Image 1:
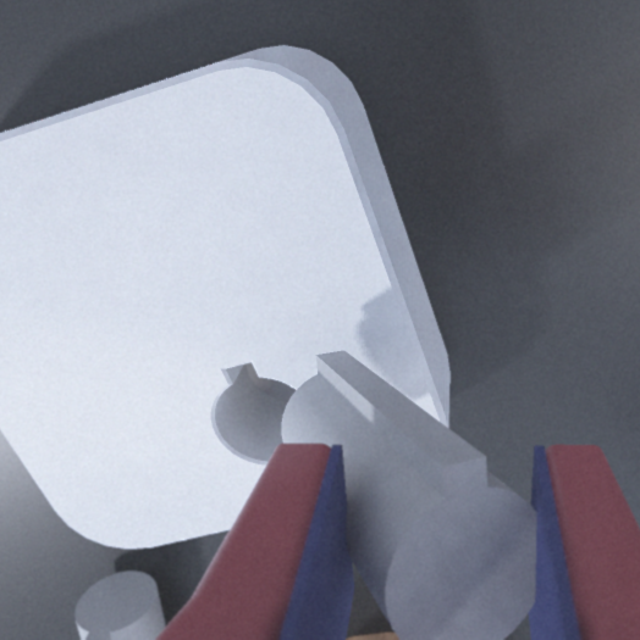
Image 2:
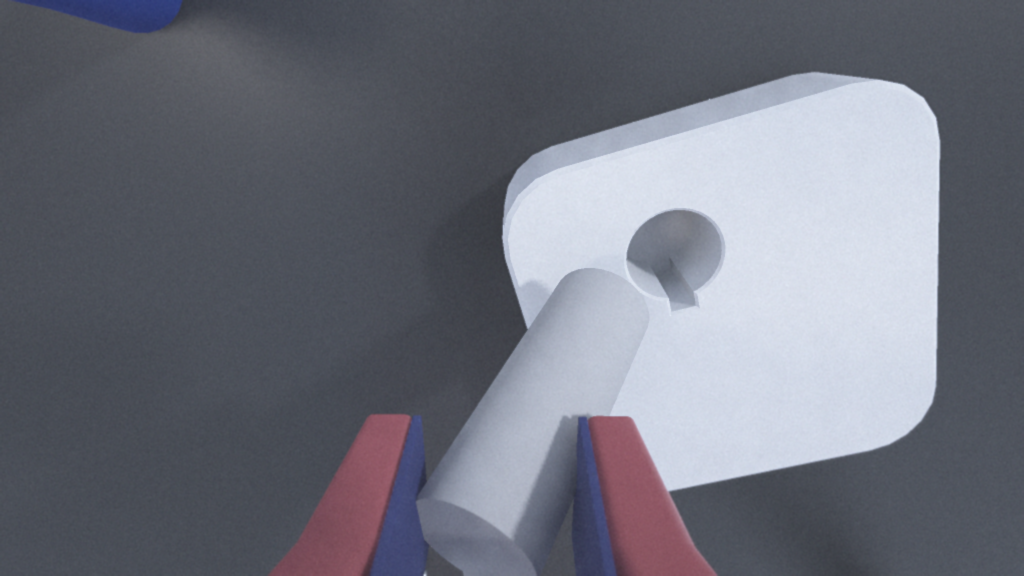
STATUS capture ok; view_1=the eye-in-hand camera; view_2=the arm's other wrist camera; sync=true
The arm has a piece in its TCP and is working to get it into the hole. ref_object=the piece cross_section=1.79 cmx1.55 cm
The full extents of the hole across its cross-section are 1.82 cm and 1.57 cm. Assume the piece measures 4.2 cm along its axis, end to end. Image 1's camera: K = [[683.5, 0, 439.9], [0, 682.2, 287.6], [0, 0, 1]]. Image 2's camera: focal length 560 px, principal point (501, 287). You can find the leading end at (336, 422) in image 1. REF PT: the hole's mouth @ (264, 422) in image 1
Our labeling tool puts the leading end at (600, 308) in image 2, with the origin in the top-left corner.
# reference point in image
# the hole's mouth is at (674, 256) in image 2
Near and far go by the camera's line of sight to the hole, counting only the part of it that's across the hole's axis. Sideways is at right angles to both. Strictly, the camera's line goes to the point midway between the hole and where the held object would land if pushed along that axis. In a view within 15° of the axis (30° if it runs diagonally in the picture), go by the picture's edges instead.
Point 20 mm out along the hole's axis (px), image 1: (224, 513)
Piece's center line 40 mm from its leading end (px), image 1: (460, 562)
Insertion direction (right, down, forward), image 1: [0.02, -0.41, 0.91]
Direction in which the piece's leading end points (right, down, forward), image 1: [-0.41, -0.13, 0.90]
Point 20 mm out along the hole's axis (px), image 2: (713, 310)
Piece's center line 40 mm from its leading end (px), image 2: (479, 530)
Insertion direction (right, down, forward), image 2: [0.02, -0.41, 0.91]
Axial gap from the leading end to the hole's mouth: 8 mm
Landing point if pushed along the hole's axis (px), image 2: (594, 287)
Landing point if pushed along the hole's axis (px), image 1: (345, 391)
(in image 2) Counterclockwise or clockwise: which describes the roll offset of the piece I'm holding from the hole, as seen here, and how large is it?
Clockwise, 16.1°.
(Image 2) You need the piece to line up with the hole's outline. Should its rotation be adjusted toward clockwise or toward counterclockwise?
It should be adjusted toward counterclockwise.
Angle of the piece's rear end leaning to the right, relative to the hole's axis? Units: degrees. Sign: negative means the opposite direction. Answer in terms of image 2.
-29.9
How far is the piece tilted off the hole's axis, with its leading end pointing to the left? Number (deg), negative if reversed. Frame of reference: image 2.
-29.9
